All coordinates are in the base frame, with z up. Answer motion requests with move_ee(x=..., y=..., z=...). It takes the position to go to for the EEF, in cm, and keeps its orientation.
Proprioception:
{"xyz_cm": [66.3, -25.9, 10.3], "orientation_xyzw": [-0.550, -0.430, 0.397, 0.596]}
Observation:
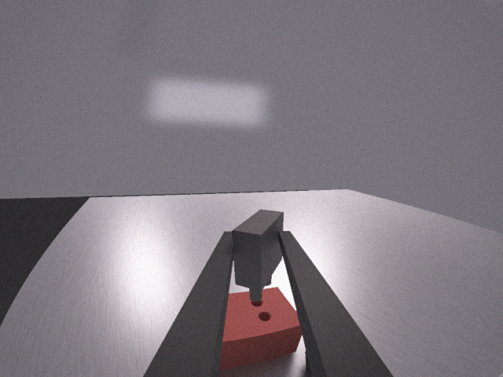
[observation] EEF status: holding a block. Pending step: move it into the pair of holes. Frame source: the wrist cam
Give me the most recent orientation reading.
[-0.550, -0.430, 0.397, 0.596]

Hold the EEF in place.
move_ee(x=66.3, y=-25.9, z=10.3)

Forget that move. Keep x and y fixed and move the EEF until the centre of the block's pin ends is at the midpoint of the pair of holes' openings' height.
move_ee(x=66.3, y=-25.9, z=7.6)
